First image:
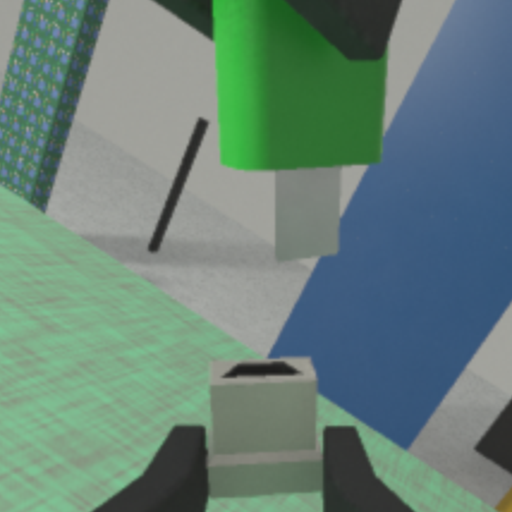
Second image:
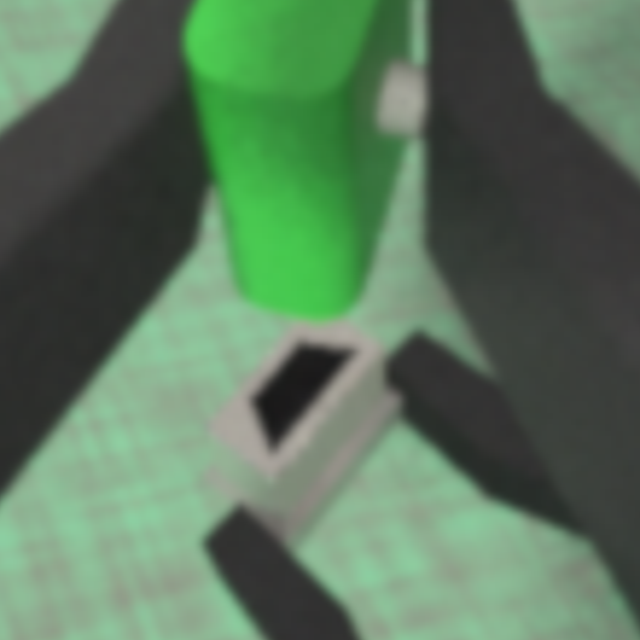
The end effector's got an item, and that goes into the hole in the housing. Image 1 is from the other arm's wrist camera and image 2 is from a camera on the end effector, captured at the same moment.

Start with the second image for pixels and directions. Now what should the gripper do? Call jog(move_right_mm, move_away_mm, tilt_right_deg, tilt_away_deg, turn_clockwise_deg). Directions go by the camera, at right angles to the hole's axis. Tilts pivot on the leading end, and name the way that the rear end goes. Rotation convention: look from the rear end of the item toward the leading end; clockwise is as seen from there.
jog(-5.3, -4.9, 0, 0, 23)
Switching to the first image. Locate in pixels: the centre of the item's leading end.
(301, 255)
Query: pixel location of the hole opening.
(262, 369)
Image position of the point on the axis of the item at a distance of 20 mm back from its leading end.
(303, 119)
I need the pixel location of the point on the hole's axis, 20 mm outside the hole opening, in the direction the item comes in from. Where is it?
(258, 259)
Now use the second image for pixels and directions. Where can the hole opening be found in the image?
(295, 385)
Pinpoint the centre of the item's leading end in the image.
(330, 259)
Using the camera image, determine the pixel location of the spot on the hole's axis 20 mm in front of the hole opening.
(283, 313)
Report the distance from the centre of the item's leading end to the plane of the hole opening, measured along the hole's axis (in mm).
20.6
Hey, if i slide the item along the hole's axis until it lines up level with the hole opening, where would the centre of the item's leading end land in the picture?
(337, 338)
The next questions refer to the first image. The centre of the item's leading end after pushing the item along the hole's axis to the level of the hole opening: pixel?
(300, 368)
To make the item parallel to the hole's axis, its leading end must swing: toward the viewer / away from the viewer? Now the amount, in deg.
0.0°
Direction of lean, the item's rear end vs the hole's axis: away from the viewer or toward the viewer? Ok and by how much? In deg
0.0°
